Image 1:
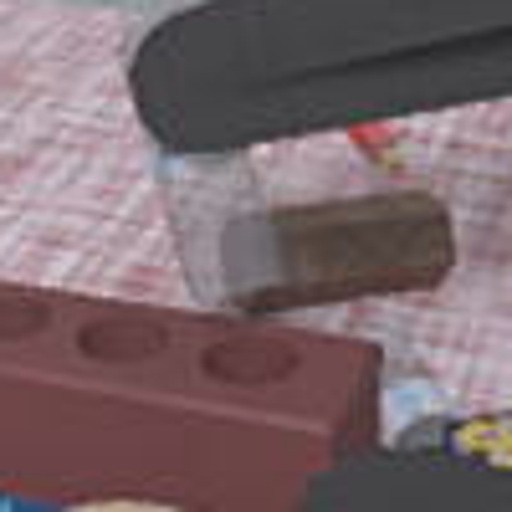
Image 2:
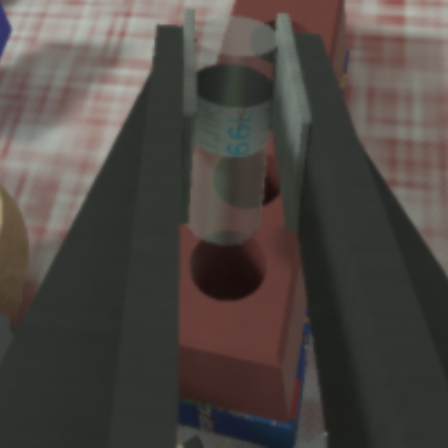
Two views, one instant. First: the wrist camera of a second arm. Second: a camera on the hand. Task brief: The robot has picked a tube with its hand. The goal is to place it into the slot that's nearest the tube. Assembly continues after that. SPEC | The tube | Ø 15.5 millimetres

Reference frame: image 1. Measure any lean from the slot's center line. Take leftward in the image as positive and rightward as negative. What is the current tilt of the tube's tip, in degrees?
-15°
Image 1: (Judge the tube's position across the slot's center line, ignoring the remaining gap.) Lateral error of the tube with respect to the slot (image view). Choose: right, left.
Left
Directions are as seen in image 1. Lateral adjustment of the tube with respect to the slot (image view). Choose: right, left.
Right
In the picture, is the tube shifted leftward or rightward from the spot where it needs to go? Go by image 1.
It's shifted leftward.
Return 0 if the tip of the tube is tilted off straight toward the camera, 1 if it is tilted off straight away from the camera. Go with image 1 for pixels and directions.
0
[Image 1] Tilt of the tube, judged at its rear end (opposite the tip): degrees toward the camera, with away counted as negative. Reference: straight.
-11°
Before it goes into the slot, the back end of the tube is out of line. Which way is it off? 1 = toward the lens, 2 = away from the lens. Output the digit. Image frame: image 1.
2
